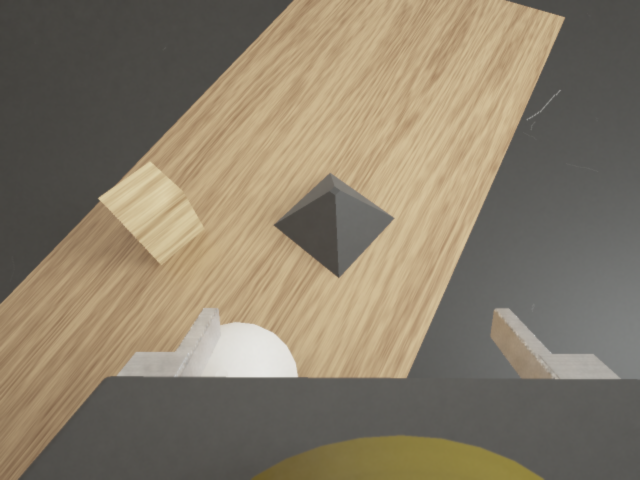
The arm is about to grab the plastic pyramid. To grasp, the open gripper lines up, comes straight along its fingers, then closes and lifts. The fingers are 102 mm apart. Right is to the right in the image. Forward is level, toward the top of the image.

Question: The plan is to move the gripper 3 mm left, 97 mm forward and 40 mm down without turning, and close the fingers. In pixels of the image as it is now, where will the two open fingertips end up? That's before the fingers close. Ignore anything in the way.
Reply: (251, 178) and (426, 177)

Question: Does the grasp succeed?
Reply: No

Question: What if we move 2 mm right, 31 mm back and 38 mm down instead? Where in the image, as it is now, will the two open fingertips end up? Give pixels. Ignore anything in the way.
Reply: (237, 417) and (478, 419)

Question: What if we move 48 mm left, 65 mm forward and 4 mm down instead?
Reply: (136, 188) and (354, 187)
